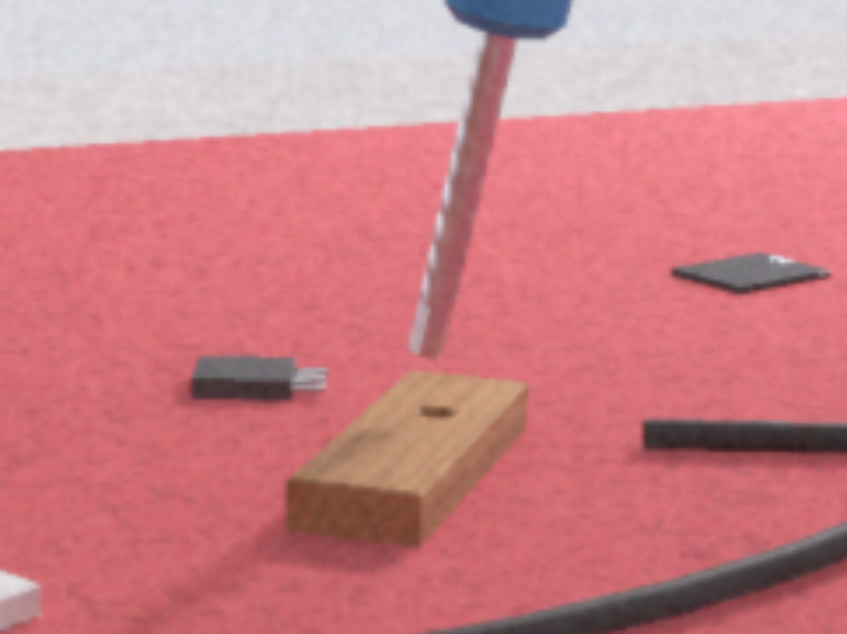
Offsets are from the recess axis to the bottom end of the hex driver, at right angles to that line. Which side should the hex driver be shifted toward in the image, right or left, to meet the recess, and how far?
Right, 2.4 mm
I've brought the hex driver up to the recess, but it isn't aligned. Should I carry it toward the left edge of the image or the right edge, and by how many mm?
The right edge, 2.4 mm
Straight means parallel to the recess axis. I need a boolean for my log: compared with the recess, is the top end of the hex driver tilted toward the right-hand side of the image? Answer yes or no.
yes
